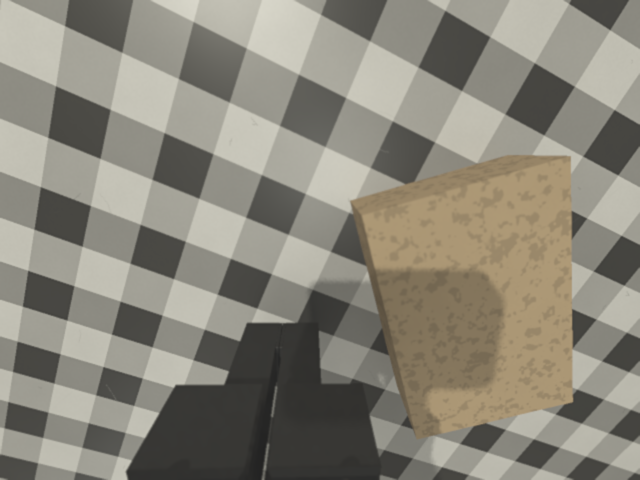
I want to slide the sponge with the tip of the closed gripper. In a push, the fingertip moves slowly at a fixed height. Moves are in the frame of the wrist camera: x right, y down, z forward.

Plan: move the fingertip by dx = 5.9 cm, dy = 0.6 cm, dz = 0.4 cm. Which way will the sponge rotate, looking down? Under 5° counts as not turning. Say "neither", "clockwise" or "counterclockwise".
counterclockwise

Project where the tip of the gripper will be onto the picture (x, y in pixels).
(424, 350)

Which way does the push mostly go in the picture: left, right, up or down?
right

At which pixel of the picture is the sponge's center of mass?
(461, 301)

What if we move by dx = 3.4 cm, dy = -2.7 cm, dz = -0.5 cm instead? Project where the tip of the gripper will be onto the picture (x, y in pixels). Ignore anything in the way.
(368, 273)
